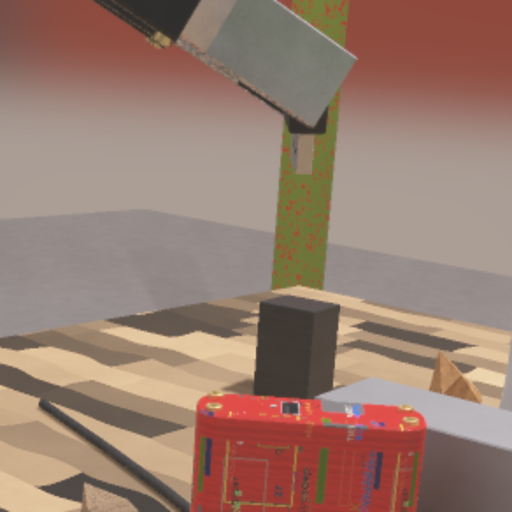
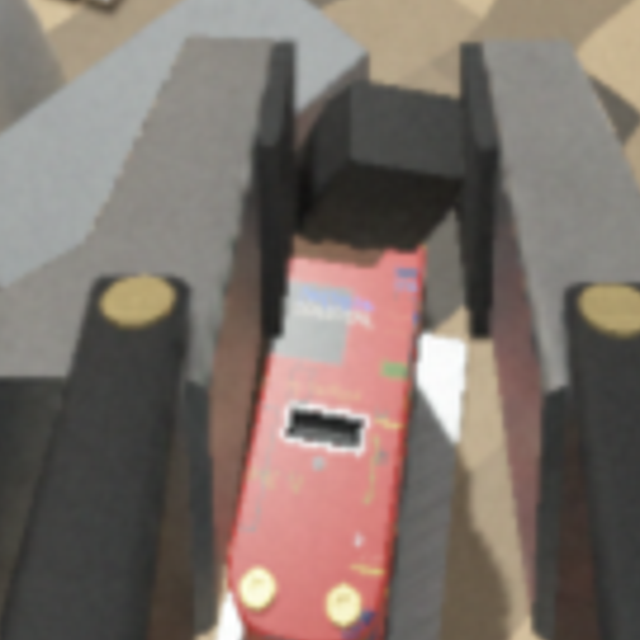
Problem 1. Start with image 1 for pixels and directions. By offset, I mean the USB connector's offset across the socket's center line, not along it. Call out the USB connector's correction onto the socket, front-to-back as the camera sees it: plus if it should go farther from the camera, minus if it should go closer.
+2.7 mm
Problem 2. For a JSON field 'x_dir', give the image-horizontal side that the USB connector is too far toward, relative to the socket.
left
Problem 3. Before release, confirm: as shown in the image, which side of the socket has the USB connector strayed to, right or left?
Left
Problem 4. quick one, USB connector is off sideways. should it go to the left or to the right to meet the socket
to the right
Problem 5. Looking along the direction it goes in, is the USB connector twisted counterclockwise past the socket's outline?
Yes.
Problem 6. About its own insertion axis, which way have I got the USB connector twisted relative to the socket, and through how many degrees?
Counterclockwise, through 8 degrees.
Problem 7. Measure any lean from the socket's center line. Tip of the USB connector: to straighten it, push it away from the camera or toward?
Toward
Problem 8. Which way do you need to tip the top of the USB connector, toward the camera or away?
away
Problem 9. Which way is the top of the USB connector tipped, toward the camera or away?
toward
